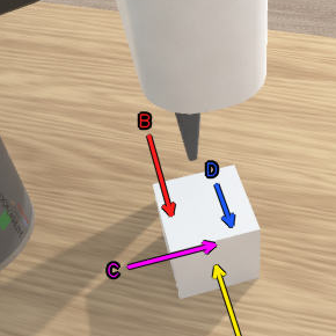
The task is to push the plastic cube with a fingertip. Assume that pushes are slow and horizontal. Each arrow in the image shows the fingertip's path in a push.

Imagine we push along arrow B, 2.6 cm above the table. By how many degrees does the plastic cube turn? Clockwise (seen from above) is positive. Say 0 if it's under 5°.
-19
